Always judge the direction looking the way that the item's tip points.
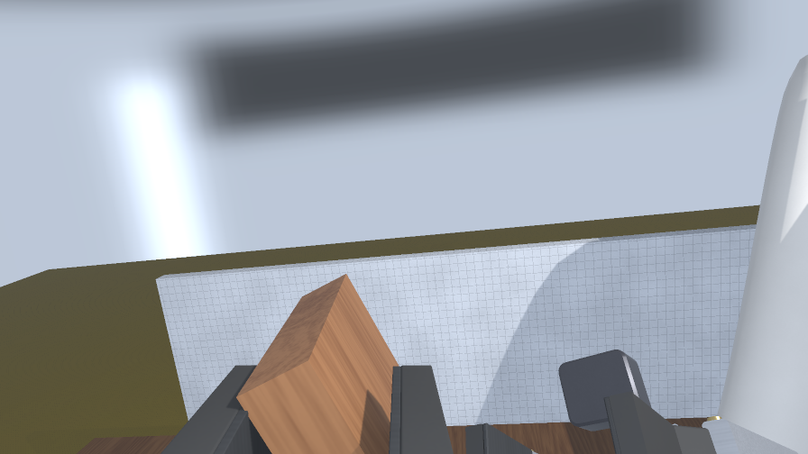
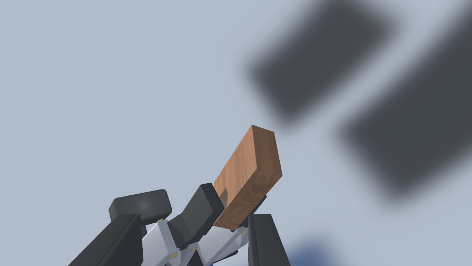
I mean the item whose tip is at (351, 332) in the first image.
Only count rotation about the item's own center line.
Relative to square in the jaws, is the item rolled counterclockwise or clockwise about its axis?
Counterclockwise

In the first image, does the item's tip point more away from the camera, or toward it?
Away
